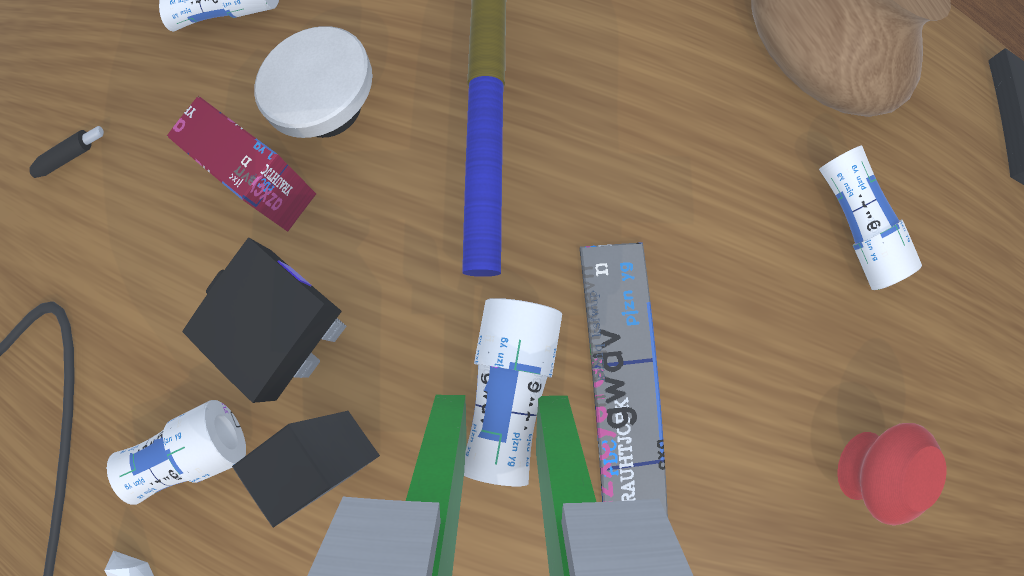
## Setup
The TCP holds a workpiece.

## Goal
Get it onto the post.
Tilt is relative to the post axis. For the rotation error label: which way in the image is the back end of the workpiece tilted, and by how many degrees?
Left, 10°
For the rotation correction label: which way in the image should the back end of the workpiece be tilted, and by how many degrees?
Right, 10°
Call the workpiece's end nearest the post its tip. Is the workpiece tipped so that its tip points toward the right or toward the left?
Its tip points toward the right.
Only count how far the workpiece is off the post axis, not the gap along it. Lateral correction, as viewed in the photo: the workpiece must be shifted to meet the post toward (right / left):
Left
